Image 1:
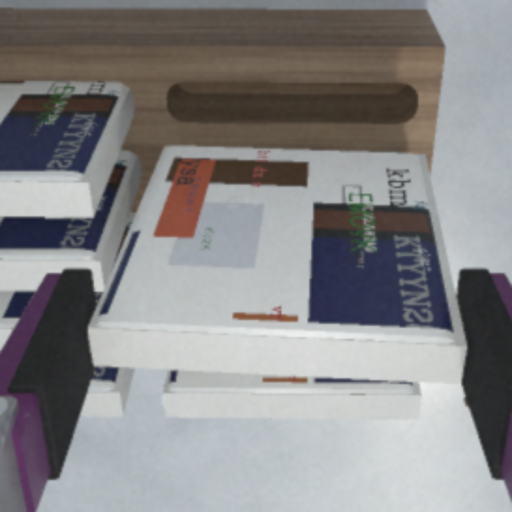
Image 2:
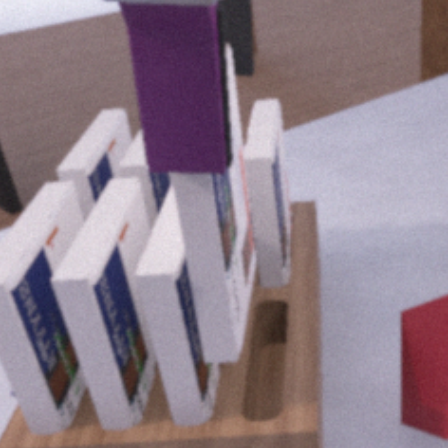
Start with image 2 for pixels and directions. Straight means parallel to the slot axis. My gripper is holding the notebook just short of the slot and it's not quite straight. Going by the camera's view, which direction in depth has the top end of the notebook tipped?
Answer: Away from the camera

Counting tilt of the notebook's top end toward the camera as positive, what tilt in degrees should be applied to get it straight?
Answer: 3°

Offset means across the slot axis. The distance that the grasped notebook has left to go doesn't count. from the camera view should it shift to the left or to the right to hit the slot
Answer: to the right
